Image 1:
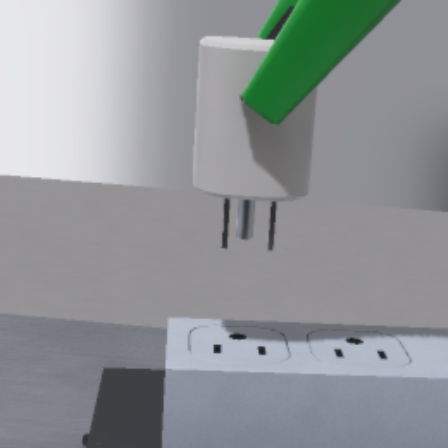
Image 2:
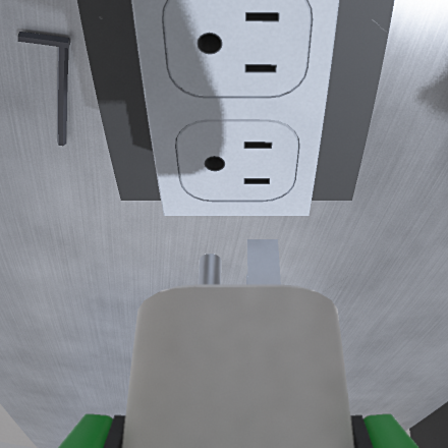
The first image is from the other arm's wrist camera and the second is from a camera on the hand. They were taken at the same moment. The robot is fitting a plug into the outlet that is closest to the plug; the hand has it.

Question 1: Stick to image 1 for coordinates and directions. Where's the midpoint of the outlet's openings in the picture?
(238, 343)
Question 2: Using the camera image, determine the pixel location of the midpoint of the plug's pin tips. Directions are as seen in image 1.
(245, 243)
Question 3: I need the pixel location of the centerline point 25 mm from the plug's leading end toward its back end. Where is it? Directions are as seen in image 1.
(251, 156)
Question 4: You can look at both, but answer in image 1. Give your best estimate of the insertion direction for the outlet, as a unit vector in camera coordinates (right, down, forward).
[-0.07, 0.97, 0.24]
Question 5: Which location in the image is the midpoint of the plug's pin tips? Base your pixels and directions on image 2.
(237, 258)
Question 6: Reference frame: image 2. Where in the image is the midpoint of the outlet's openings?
(237, 163)
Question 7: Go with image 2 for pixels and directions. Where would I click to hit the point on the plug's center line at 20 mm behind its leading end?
(237, 341)
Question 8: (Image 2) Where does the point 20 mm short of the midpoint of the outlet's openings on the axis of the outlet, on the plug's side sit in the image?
(237, 223)
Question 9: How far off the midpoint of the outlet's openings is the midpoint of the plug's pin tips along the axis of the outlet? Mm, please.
30.1 mm
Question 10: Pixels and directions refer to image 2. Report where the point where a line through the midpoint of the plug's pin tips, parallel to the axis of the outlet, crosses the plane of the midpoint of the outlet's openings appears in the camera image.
(237, 163)
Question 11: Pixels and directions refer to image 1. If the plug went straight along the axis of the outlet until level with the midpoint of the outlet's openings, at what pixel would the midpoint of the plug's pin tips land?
(239, 343)
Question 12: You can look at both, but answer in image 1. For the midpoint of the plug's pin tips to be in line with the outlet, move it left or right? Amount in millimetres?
0.0 mm
